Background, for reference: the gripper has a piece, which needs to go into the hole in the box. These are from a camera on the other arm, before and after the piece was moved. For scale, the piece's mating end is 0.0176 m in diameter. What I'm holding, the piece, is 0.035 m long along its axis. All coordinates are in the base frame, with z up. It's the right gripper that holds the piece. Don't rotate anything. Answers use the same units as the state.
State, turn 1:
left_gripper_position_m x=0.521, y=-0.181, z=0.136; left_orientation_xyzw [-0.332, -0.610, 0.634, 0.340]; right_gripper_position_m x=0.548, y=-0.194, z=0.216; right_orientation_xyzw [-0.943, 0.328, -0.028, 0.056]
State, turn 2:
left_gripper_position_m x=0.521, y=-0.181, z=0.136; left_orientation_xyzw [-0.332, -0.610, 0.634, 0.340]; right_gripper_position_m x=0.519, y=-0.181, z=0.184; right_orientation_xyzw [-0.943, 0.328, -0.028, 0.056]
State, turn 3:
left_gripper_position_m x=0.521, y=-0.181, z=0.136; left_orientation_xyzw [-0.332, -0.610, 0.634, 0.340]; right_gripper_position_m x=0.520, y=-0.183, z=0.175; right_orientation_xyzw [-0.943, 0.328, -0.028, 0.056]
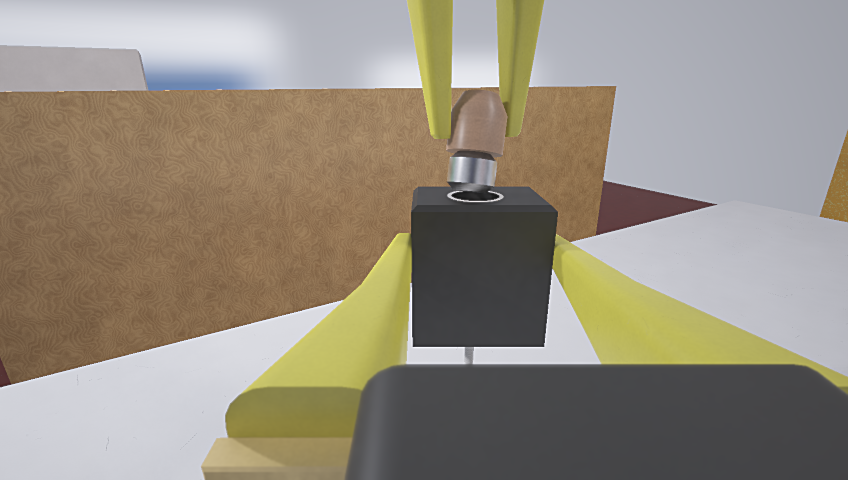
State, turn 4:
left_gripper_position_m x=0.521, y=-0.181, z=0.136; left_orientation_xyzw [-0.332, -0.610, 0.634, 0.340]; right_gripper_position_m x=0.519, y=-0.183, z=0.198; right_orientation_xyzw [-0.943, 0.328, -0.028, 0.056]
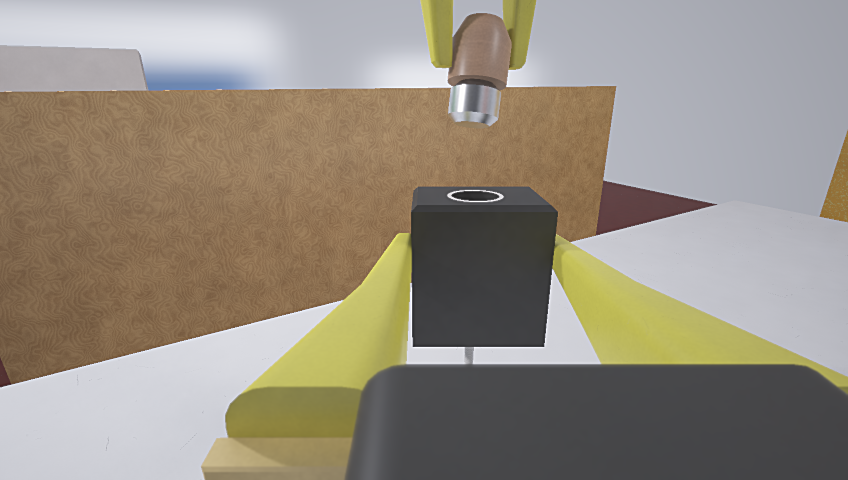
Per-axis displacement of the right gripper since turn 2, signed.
x=0.000, y=-0.002, z=0.014
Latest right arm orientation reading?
[-0.943, 0.328, -0.028, 0.056]
